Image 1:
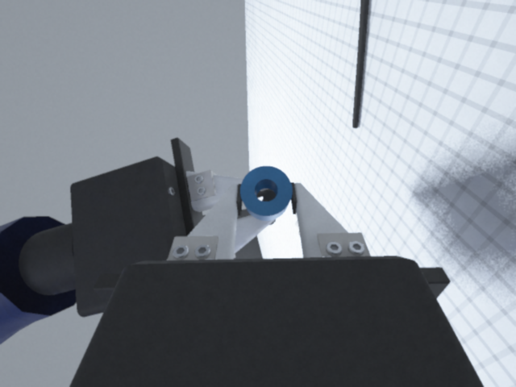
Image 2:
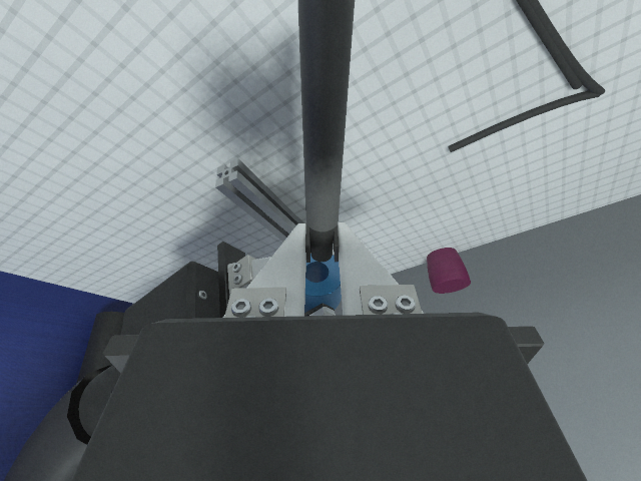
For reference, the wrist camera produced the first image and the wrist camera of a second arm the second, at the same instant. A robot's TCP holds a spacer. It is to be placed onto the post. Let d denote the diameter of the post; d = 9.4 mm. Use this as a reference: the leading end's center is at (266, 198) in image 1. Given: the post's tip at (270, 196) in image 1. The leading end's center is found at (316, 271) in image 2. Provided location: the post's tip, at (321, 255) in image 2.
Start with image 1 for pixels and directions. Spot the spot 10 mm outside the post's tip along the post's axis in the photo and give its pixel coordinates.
(270, 192)

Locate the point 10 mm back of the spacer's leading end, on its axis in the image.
(266, 194)

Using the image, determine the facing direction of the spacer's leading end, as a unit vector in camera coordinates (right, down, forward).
[0.03, 0.23, 0.97]

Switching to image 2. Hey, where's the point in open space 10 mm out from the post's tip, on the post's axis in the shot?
(321, 268)

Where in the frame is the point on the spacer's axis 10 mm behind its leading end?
(316, 283)

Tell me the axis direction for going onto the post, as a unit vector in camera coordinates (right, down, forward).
[0.02, -0.64, -0.77]

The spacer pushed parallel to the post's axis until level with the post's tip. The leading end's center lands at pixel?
(316, 260)

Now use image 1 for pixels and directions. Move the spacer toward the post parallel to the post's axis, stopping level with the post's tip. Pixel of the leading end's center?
(266, 201)

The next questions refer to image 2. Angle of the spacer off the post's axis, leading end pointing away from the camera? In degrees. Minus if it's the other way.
0

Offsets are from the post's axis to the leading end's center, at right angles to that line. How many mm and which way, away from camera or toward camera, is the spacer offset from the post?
3.1 mm toward the camera.

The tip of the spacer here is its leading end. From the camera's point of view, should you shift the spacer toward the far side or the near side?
The far side

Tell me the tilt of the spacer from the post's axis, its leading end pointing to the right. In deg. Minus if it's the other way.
0

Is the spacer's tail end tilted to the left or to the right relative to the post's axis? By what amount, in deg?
0 degrees
